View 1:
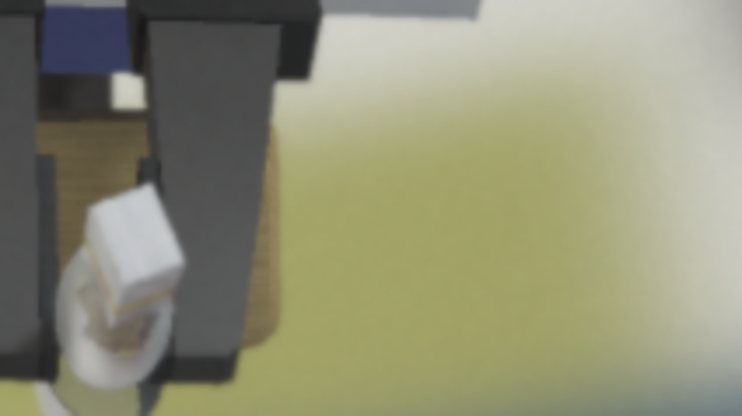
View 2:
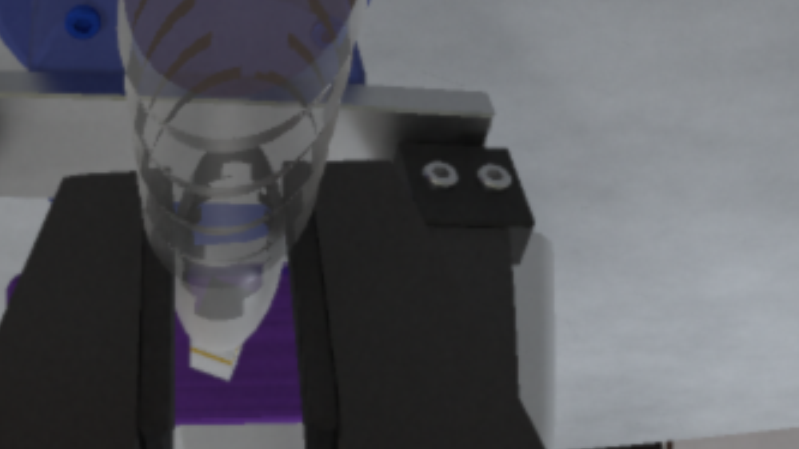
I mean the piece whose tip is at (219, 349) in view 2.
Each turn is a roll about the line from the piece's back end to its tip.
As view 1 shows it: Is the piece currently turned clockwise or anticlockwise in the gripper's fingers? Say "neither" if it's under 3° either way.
Anticlockwise

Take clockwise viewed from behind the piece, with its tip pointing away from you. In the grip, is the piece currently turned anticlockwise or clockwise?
Clockwise

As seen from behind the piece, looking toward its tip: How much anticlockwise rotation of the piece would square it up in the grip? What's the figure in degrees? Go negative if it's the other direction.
+23

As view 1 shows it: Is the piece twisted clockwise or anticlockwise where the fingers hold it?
Anticlockwise

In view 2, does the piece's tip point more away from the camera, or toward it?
Away

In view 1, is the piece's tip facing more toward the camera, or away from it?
Toward
